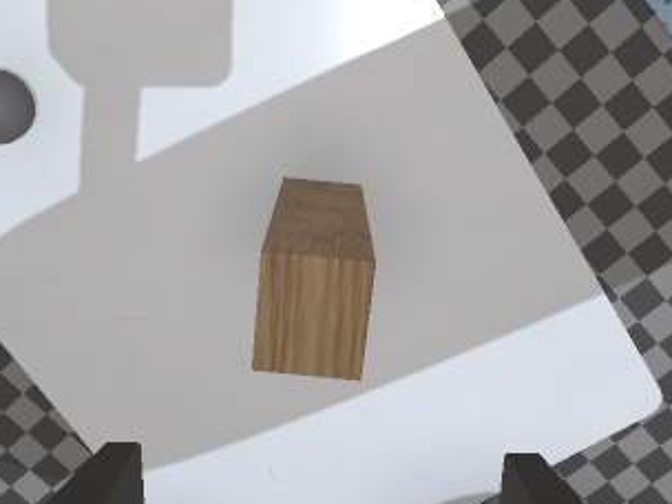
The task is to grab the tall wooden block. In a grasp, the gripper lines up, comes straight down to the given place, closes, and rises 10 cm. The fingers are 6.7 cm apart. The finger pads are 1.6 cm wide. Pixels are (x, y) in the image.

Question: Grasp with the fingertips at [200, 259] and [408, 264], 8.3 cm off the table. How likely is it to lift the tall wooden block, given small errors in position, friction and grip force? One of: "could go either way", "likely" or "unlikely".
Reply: likely
